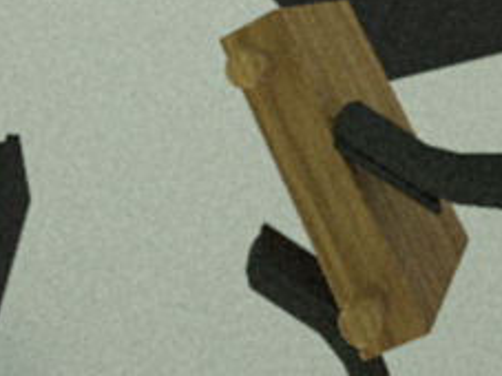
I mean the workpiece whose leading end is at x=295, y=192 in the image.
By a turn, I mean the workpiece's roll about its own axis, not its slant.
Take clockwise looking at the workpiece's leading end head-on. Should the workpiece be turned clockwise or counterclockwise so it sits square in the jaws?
Counterclockwise
